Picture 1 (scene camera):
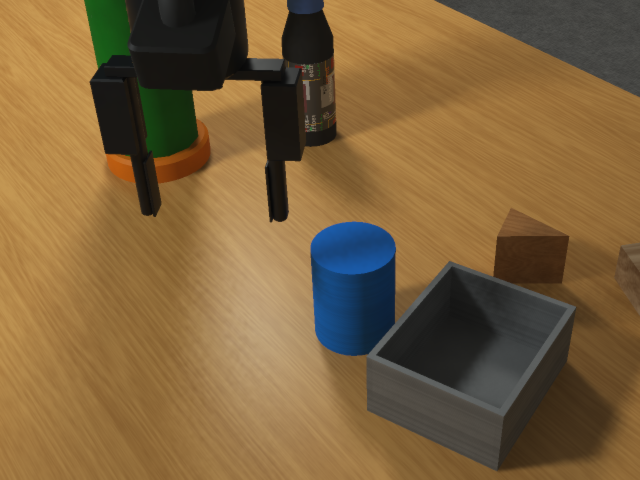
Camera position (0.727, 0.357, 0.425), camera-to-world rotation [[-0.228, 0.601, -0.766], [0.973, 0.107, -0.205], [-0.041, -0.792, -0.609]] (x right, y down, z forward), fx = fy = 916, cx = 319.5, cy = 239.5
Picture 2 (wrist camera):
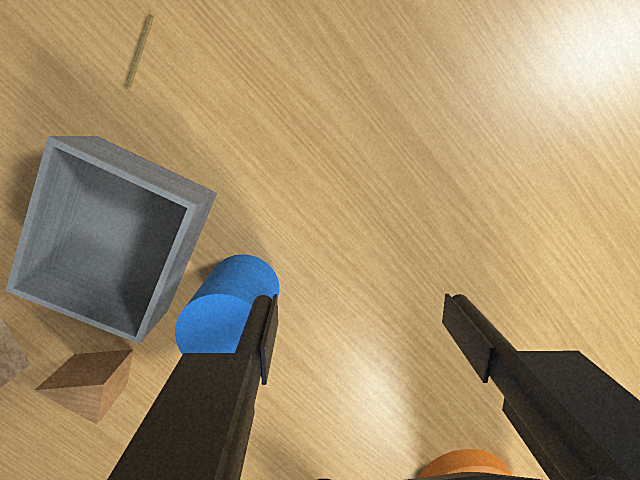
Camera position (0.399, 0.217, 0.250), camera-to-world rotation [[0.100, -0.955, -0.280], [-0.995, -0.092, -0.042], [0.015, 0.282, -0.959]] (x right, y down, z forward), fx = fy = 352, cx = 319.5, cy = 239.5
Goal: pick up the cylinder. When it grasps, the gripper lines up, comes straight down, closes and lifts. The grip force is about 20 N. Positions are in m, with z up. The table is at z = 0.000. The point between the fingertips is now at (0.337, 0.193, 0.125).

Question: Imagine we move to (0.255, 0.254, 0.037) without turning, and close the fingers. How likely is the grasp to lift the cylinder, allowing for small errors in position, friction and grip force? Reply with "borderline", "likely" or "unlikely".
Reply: unlikely

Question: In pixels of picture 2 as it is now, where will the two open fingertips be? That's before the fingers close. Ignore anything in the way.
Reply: (193, 347) and (287, 347)

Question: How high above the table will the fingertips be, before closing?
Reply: 0.037 m
